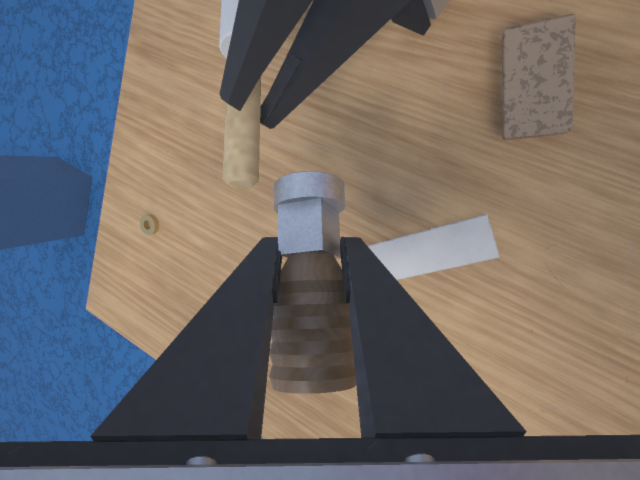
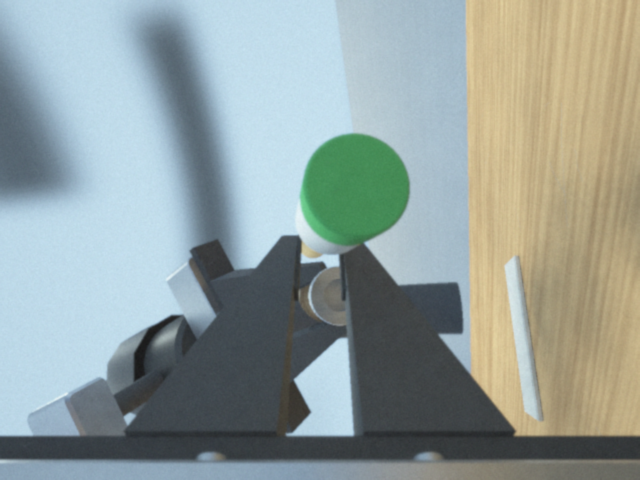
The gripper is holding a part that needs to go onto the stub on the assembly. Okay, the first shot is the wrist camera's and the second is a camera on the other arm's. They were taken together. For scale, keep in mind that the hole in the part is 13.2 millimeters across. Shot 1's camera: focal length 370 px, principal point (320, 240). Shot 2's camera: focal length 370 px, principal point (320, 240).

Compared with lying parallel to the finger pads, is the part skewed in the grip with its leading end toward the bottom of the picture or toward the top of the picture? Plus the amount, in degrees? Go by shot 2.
Up, 2°

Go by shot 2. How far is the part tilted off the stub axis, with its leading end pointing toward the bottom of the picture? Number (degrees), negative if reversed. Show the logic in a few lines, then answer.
Leading end at (339, 295)
50 mm back along its center line: (325, 295)
If it were straight, that would be at (324, 293)
The difference has a component of 1.4 px toward the bottom of the picture
At about 1.88 px/mm, that's 1.4 / 1.88 = 0.7 mm
Its rear end leans asin(0.7 / 50) = 1° that way, so its leading end points toward the top of the picture
So: -1

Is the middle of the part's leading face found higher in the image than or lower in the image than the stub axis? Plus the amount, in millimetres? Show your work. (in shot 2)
Leading end at (339, 295), stub at (312, 244)
Gap along the axis ≈ 0.3 mm
Pushed straight on, it lands at (339, 295)
Its miss has a component of 50.8 px toward the bottom of the picture
Scale that way ≈ 2.46 px/mm
Offset = 50.8 / 2.46 = 20.7 mm
So: Lower, 20.7 mm
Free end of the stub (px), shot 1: (240, 184)
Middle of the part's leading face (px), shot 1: (309, 185)
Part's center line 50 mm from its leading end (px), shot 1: (313, 335)
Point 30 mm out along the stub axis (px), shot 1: (237, 271)
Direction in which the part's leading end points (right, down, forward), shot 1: [-0.03, -0.97, 0.22]
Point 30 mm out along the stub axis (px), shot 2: (306, 251)
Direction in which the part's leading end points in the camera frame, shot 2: [0.10, -0.15, -0.98]
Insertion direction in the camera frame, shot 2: [0.11, -0.13, -0.99]
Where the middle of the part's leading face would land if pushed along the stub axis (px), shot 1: (309, 184)

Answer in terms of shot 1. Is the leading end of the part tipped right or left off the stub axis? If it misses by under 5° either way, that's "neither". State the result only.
neither
